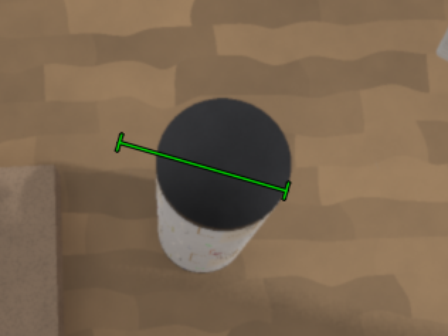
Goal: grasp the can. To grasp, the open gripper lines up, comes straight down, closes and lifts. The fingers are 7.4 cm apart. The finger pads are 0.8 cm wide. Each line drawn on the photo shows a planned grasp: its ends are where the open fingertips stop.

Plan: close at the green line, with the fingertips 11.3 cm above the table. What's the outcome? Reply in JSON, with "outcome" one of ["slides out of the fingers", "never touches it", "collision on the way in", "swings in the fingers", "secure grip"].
{"outcome": "secure grip"}
